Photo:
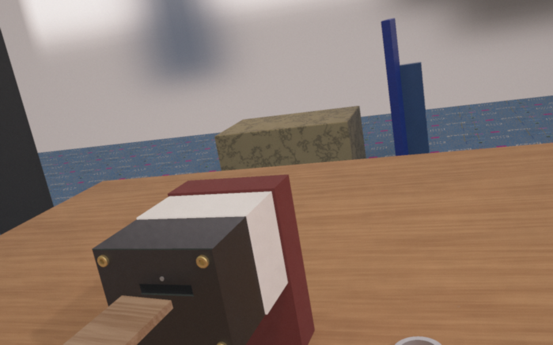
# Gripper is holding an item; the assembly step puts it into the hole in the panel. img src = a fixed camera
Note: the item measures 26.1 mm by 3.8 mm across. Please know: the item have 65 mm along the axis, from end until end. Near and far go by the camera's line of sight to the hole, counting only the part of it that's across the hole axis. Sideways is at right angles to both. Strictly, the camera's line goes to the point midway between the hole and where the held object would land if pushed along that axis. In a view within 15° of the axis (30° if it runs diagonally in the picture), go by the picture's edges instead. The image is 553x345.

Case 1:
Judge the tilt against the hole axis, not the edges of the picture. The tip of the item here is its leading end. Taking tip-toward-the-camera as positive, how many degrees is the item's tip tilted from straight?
3.9 degrees
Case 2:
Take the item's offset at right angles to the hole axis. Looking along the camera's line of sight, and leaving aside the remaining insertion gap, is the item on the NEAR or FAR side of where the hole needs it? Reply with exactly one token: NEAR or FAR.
FAR
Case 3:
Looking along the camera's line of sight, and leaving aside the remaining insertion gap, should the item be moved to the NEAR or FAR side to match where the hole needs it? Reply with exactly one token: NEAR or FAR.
NEAR
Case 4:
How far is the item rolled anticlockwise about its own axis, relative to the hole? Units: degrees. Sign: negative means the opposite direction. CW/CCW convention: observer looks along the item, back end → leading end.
-0.8
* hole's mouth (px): (165, 289)
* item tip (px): (147, 301)
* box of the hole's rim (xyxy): [138, 284, 192, 295]
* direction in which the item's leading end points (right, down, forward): [0.39, -0.34, 0.86]
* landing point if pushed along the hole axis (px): (157, 291)
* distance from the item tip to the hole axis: 4.2 mm
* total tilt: 3.9°
